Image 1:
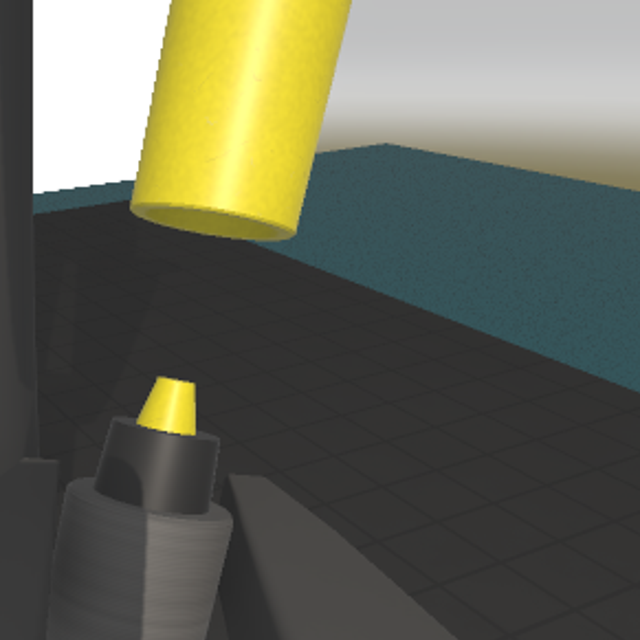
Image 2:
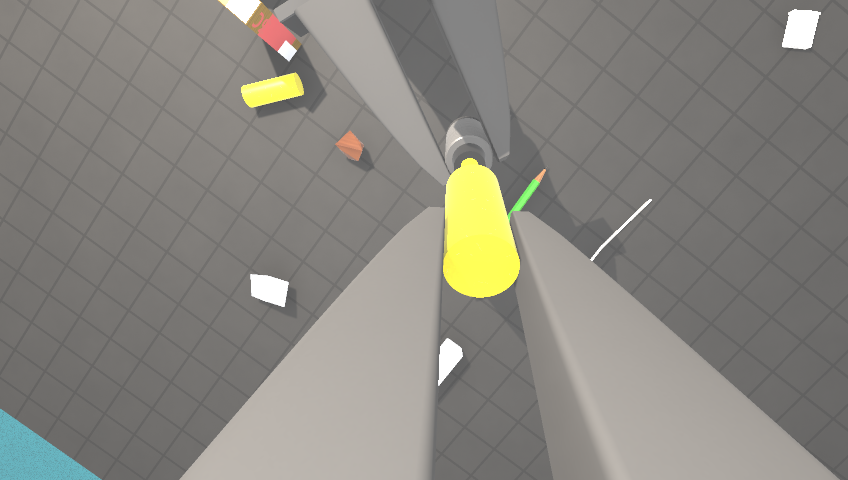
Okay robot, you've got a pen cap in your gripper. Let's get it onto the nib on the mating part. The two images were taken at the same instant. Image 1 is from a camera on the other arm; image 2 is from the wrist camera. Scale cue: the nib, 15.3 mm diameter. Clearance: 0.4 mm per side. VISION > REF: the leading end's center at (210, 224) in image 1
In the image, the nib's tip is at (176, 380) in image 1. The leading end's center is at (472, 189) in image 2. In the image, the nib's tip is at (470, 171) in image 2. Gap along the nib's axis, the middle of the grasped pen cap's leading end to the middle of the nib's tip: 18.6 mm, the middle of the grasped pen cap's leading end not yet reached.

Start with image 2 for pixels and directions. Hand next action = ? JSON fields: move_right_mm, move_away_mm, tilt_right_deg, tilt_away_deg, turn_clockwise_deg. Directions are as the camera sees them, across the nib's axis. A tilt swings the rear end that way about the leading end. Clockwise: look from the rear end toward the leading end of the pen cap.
{"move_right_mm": 0.0, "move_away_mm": 0.0, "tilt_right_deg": 0, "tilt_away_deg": 0, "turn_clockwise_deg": 0}
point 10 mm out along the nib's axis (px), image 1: (194, 298)
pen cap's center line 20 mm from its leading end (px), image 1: (251, 38)
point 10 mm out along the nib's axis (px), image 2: (471, 180)
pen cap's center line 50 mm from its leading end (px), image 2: (480, 265)
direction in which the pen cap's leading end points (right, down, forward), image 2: [0.07, -0.51, 0.86]
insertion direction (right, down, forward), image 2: [0.07, -0.51, 0.86]
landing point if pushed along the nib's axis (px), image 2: (470, 171)
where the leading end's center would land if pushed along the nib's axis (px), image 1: (176, 380)
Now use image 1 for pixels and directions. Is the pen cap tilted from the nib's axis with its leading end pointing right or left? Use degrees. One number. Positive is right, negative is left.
0
